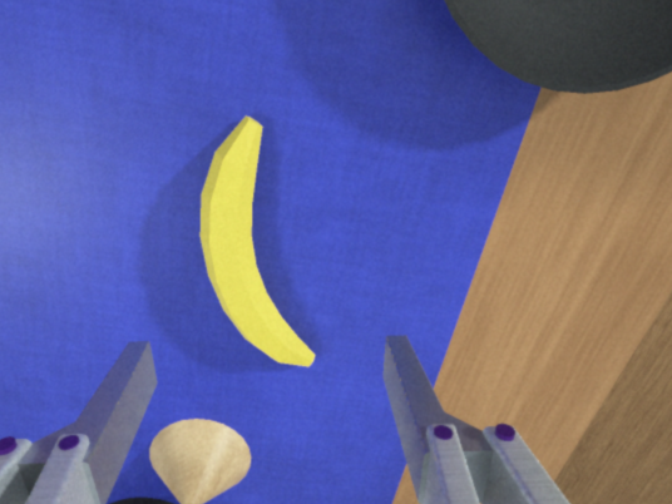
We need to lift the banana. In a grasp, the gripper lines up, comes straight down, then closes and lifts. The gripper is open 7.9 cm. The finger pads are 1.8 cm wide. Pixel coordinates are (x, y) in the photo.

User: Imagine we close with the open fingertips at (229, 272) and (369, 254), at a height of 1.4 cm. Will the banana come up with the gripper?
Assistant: No.
